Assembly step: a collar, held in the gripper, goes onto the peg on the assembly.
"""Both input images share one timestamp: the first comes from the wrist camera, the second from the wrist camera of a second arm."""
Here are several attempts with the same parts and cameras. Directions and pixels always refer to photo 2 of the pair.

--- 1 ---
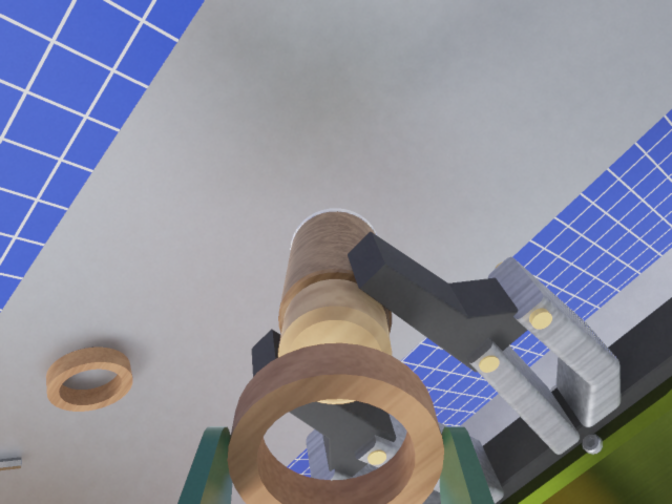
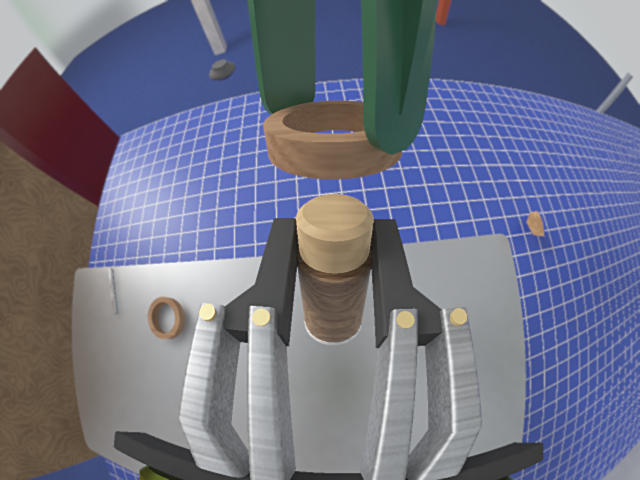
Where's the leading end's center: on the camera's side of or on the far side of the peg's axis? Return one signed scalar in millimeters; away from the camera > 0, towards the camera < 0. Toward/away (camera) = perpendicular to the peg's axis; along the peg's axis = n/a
0
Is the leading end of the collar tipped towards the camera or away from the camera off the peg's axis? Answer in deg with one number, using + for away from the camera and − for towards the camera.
3.5

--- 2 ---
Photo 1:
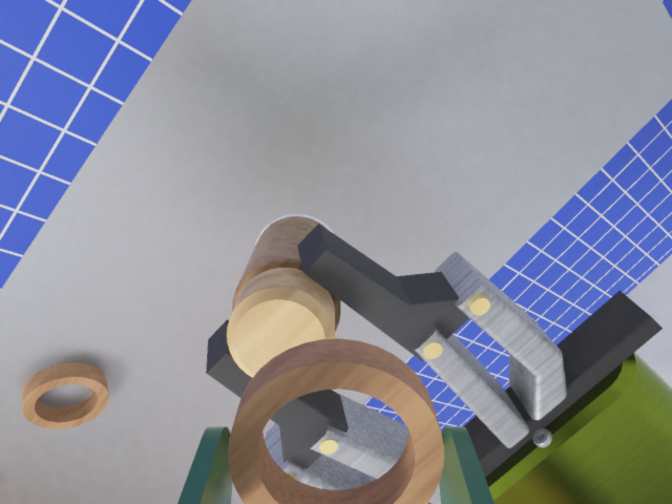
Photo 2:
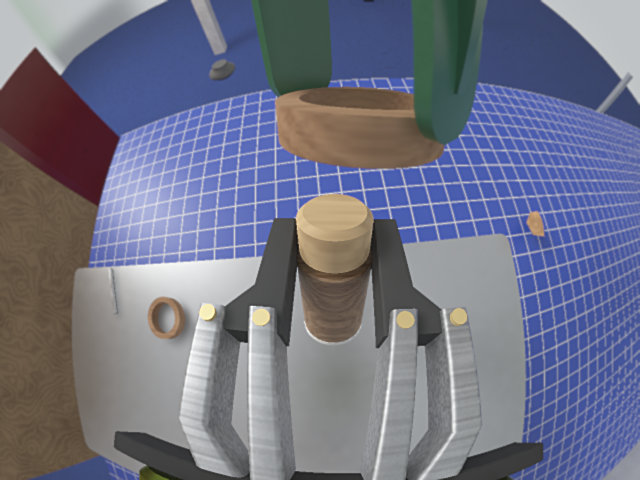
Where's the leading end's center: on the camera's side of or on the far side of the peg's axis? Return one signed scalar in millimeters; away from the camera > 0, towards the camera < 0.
-11
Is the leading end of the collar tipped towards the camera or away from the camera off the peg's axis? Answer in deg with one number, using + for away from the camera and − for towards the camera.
0.0

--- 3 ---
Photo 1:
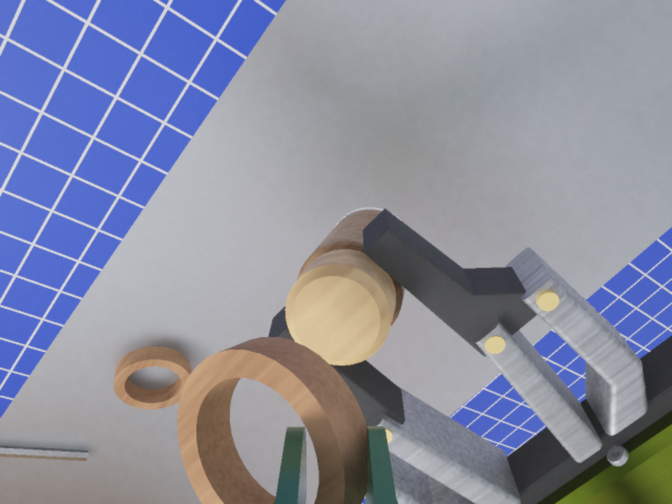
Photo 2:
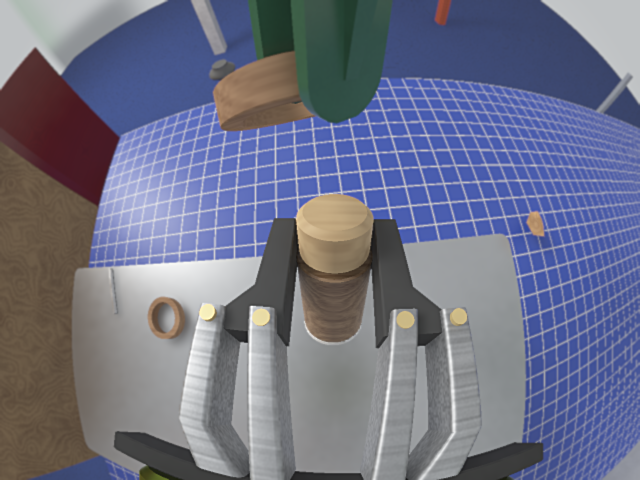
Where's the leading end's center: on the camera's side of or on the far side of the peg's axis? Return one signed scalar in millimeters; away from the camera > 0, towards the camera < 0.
-4
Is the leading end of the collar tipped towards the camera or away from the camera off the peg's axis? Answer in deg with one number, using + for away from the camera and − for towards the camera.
-20.4
